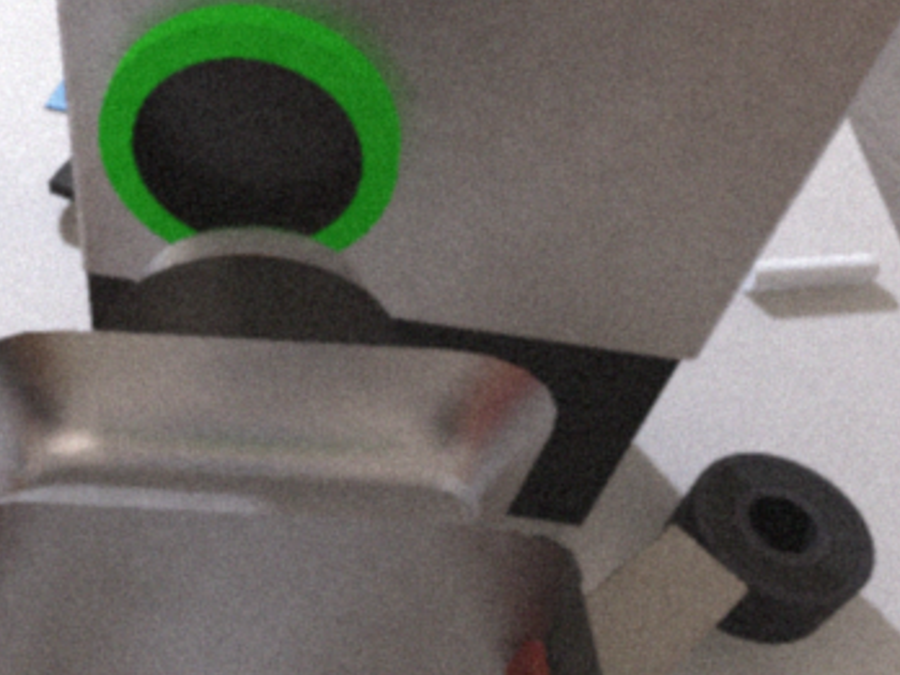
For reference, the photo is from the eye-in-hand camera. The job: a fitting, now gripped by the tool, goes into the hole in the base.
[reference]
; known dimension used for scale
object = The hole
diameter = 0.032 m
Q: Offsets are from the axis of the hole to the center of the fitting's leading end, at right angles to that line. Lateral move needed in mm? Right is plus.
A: -4.7 mm

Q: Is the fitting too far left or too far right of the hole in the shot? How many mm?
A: Right, 4.7 mm

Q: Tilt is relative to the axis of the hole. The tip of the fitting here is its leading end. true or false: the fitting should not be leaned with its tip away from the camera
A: false

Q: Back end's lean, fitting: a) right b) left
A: a

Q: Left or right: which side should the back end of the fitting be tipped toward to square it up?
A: Left

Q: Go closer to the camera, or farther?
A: Closer.
